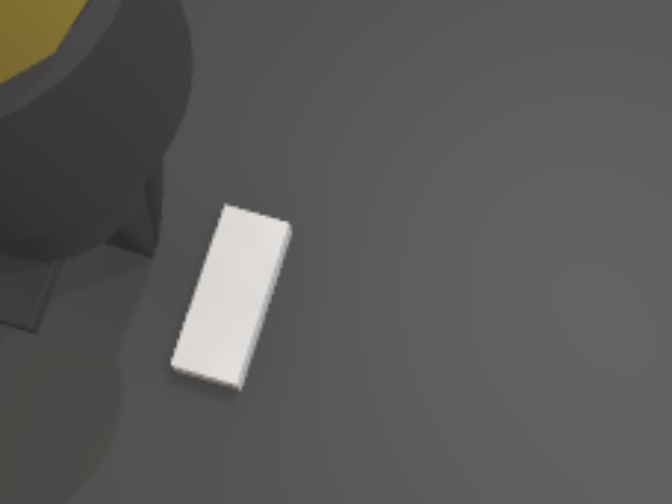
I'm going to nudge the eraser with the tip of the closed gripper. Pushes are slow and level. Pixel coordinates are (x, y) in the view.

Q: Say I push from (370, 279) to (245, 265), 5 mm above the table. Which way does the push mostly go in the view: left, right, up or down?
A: left

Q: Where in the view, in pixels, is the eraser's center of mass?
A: (232, 297)

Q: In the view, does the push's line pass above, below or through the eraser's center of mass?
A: Above it

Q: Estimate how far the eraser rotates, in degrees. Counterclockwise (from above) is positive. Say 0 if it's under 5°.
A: 26
